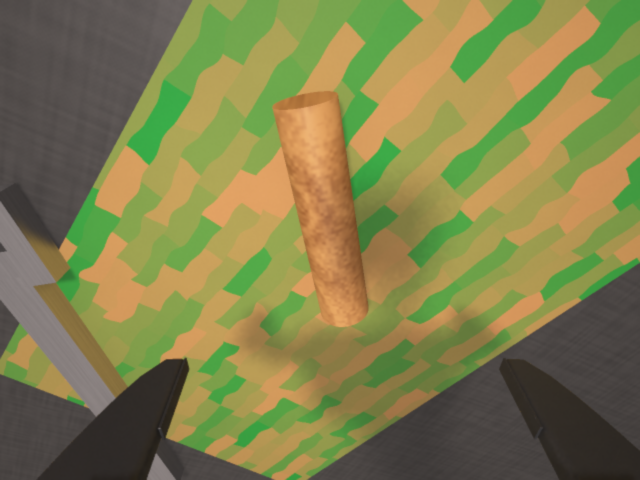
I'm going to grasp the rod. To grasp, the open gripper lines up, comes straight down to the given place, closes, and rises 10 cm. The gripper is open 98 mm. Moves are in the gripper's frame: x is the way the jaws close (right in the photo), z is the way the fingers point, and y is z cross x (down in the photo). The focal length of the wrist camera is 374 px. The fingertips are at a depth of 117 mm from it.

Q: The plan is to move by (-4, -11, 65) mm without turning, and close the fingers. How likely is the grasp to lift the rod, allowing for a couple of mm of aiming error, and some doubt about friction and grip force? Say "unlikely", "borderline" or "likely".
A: borderline
